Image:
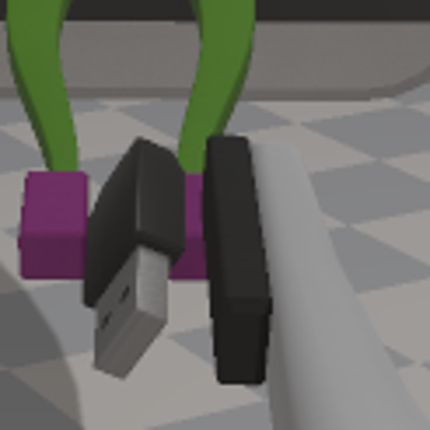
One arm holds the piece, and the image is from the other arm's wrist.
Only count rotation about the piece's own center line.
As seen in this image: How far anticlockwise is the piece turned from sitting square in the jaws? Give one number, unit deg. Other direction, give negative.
-27
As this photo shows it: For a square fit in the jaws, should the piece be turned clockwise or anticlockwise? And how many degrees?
Anticlockwise, 27 degrees
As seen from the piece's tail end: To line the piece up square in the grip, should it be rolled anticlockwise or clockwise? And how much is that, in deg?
Clockwise, 27 degrees
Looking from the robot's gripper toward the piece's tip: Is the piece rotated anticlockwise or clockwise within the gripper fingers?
Anticlockwise
